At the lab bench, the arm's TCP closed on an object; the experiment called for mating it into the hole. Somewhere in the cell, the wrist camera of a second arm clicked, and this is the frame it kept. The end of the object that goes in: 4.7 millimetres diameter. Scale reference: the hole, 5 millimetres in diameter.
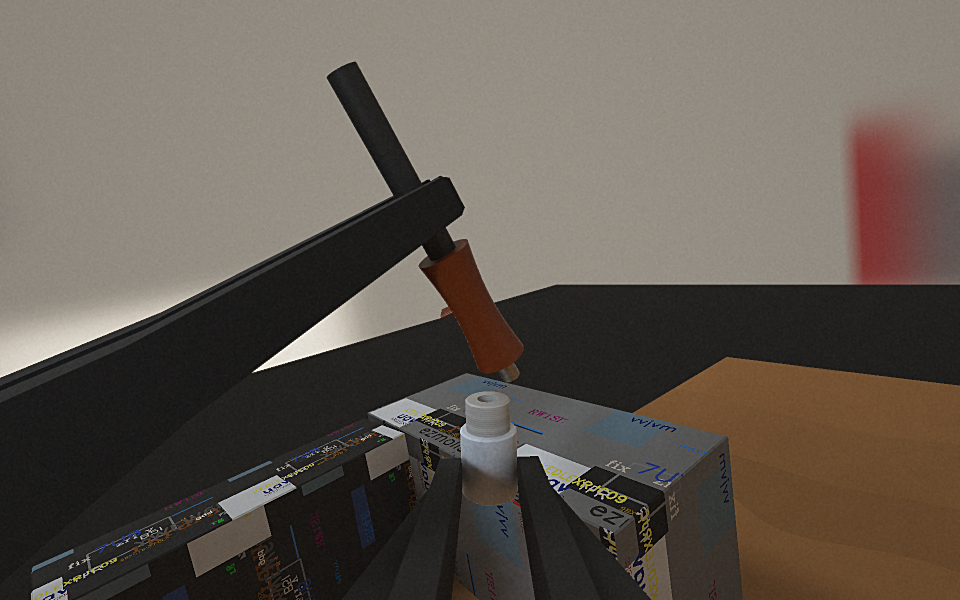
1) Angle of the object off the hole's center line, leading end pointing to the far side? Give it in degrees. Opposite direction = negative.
+14.8

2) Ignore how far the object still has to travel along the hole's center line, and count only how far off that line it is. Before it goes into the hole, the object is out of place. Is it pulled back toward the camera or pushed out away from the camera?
Pushed out

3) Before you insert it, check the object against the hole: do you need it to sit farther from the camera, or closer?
Closer

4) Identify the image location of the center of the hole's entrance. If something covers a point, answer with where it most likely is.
(487, 398)

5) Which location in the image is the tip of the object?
(511, 376)

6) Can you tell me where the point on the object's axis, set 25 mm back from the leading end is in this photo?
(466, 296)

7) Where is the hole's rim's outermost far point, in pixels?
(487, 394)

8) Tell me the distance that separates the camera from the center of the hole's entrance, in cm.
11.6 cm

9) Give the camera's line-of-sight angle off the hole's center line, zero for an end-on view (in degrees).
69.5

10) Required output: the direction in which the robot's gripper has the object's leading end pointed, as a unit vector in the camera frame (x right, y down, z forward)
[0.45, 0.83, 0.34]

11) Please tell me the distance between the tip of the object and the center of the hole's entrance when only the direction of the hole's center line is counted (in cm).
0.29

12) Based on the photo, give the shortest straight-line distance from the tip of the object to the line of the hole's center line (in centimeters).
0.97

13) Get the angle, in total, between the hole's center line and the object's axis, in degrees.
28.5
